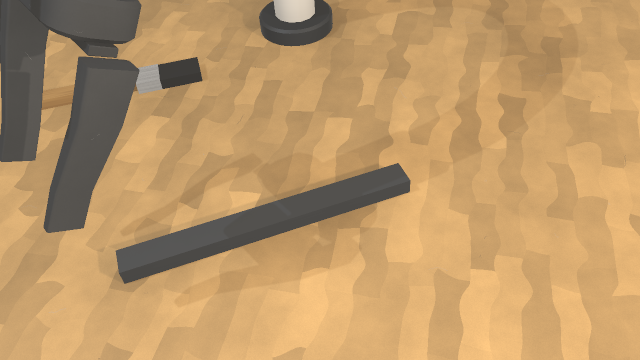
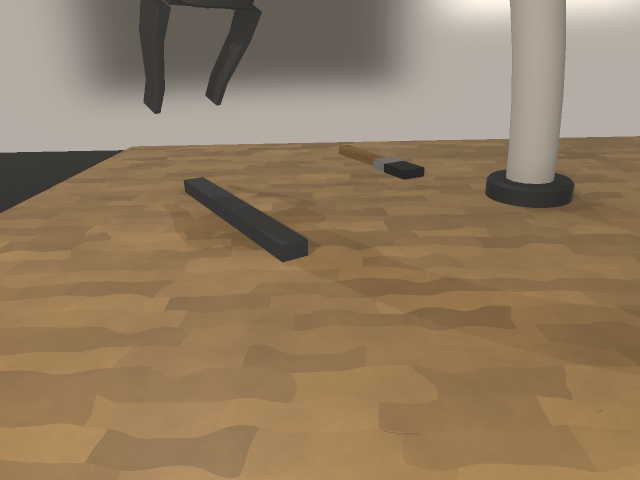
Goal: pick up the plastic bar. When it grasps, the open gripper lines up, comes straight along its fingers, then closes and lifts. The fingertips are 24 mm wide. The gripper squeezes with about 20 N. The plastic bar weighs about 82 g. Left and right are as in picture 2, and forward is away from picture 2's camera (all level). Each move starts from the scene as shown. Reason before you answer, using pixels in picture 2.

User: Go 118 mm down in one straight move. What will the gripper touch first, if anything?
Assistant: Path of the gripper's tip: [184, 103] to [195, 197]
Height above the table: 100 mm to -18 mm
After 96 mm, a finger hits the table at [224, 179].
Answer: The table

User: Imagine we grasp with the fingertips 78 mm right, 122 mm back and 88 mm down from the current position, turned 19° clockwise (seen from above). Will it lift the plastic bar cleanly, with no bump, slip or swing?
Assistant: Open fingertips: [201, 210] and [274, 195]
Their height above the table: 12 mm
Way in: clear.
The fingers overlap it by 10 mm from their tips.
Width at the pads: 23 mm
Once gripped, the pads press on it head-on.
Weight: about 82 g
Center of mass: [234, 210]
The pads can hold that.
Answer: Yes

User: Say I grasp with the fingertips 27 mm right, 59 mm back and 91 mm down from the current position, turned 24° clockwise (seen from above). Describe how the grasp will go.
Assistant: Open fingertips: [168, 195] and [237, 185]
Their height above the table: 9 mm
Way in: clear.
The fingers overlap it by 14 mm from their tips.
Width at the pads: 25 mm
Once gripped, the pads press on it head-on.
Weight: about 82 g
Center of mass: [234, 210]
The pads can hold that.
Answer: It's held firmly, and lifts cleanly.

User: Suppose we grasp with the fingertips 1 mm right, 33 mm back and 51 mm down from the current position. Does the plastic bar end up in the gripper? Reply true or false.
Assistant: Open fingertips: [152, 157] and [209, 145]
Their height above the table: 50 mm
Way in: clear.
Between the pads: nothing. They close 58 mm to the side of it.
Answer: false

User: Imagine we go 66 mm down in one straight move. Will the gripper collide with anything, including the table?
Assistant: Path of the gripper's tip: [184, 103] to [190, 158]
Height above the table: 100 mm to 34 mm
Nothing is in the way.
Answer: No.

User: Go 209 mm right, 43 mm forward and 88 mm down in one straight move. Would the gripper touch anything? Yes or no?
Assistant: Path of the gripper's tip: [184, 103] to [355, 163]
Height above the table: 100 mm to 12 mm
After 222 mm, a finger hits the paintbrush at [375, 158].
Answer: Yes

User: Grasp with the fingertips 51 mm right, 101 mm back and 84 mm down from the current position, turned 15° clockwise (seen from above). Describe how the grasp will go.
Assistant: Open fingertips: [180, 201] and [249, 186]
Their height above the table: 16 mm
Way in: clear.
The fingers overlap it by 5 mm from their tips.
Width at the pads: 24 mm
Once gripped, the pads press on it about 5° from head-on.
Weight: about 82 g
Center of mass: [234, 210]
The pads can hold that.
Answer: It's held firmly, and lifts cleanly.
